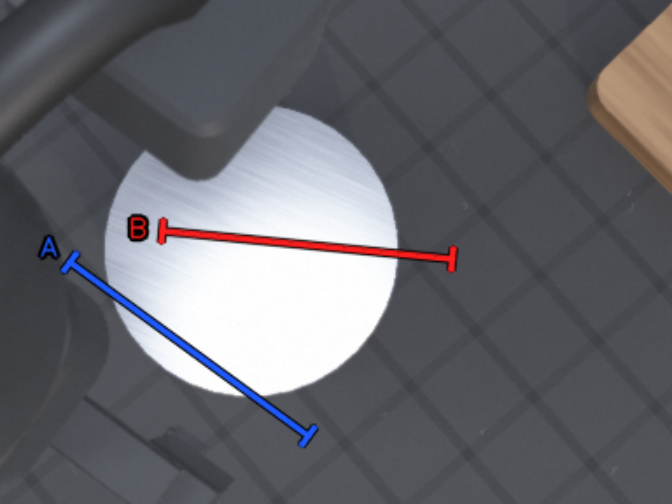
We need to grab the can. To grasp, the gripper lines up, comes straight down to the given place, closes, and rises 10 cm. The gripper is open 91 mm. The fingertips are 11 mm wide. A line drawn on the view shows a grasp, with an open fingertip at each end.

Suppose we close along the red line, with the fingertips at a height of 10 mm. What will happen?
A finger hits the can on the way in.
